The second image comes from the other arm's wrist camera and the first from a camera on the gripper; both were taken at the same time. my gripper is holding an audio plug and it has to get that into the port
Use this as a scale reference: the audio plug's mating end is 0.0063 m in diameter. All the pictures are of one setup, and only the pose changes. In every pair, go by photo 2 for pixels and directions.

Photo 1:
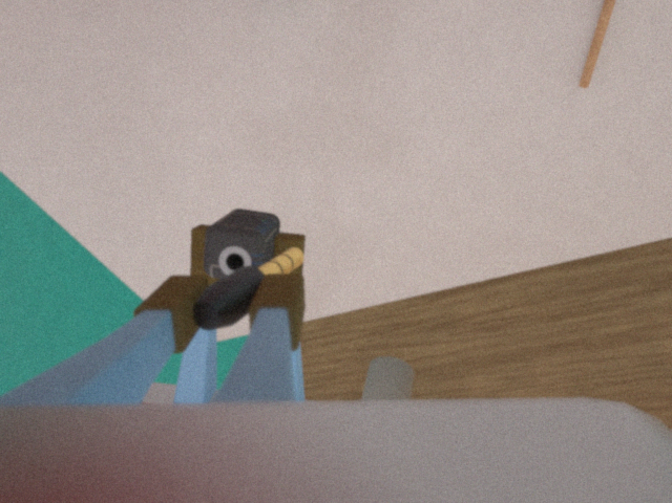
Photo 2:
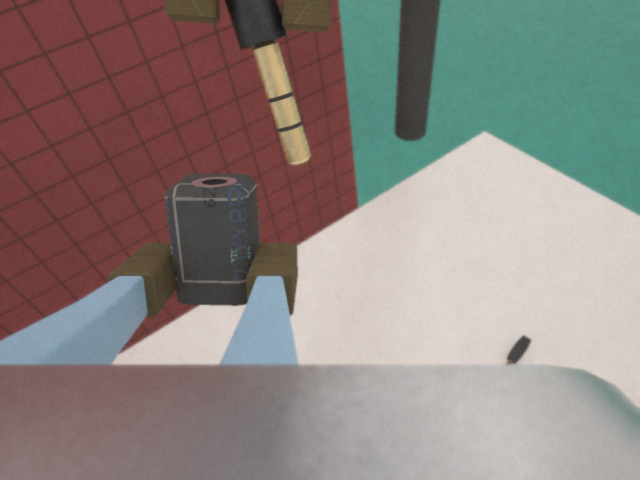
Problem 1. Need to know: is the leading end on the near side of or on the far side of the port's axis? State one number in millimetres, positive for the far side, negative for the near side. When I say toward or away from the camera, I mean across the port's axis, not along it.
+2.7
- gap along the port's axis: 4.0 mm

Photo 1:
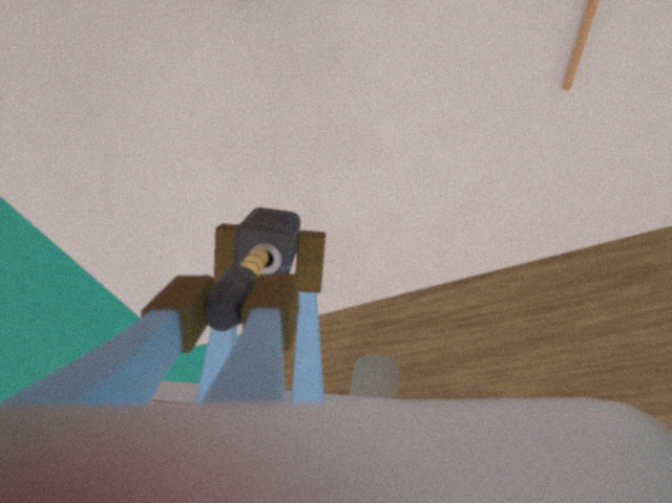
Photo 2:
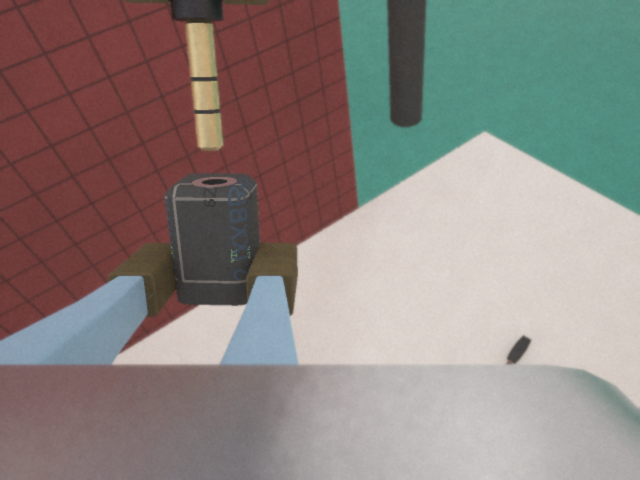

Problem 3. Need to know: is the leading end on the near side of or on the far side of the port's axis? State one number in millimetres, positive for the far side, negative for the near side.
+3.5
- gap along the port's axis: 7.7 mm

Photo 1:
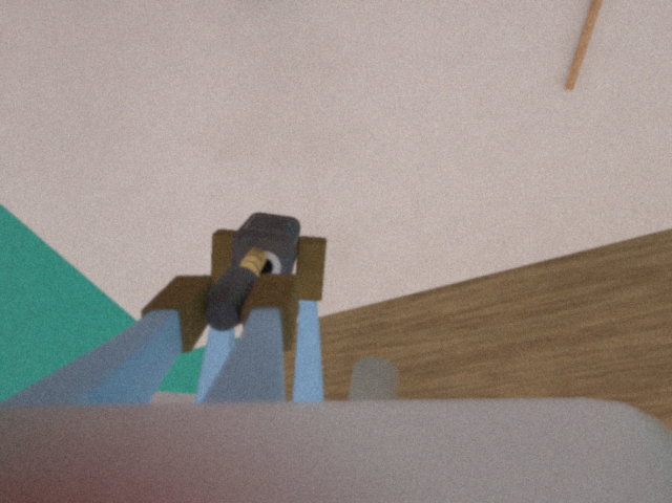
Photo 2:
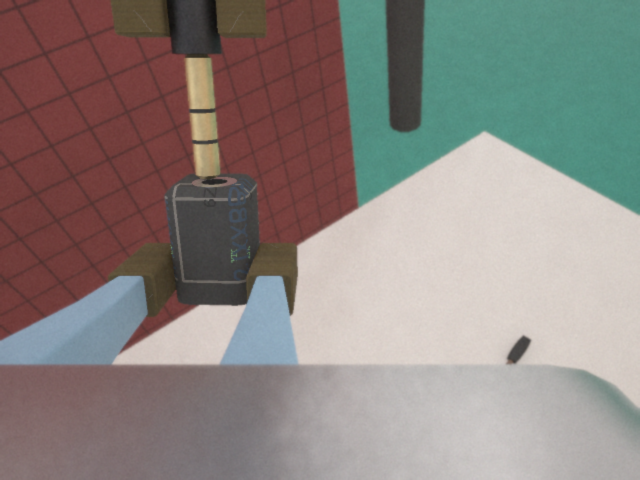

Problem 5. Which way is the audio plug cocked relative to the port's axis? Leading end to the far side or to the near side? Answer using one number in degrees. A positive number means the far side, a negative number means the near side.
0

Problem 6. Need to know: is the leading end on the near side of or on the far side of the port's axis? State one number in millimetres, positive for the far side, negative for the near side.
+4.3
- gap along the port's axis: 0.4 mm

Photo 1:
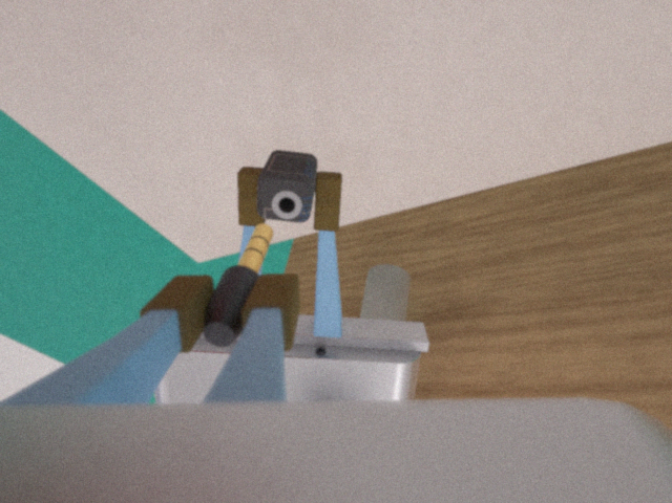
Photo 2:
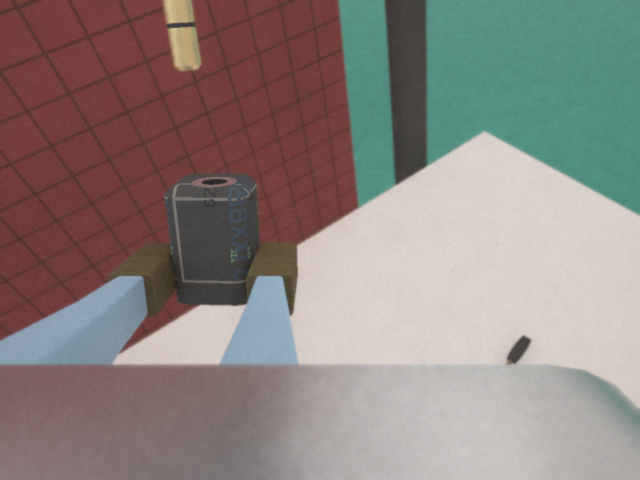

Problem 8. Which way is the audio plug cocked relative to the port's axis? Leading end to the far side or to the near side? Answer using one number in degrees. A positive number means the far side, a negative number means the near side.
+3

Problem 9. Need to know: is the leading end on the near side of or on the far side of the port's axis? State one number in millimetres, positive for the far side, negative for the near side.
+2.3
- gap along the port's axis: 26.9 mm

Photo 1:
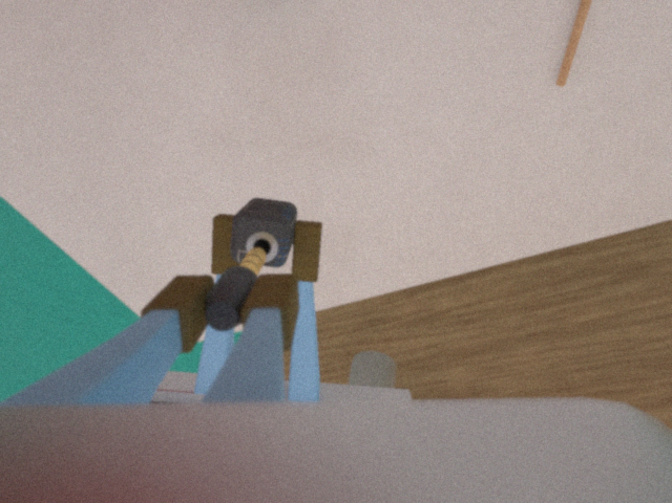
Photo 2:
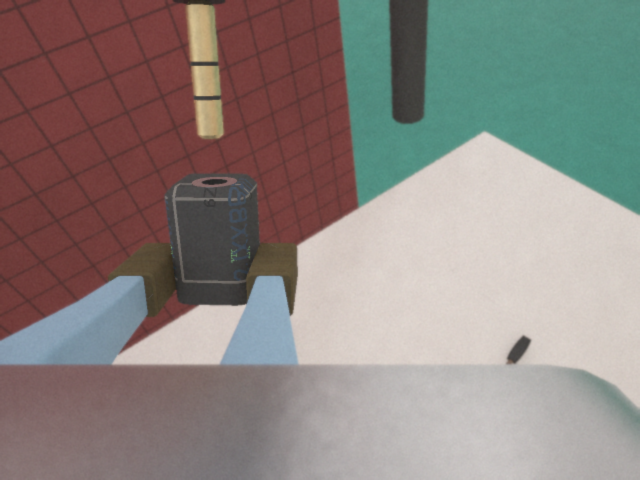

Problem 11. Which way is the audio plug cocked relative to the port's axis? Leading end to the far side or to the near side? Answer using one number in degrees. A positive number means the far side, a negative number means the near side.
0

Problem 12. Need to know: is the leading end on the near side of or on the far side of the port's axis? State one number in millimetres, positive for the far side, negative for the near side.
0.0
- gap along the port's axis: 11.1 mm
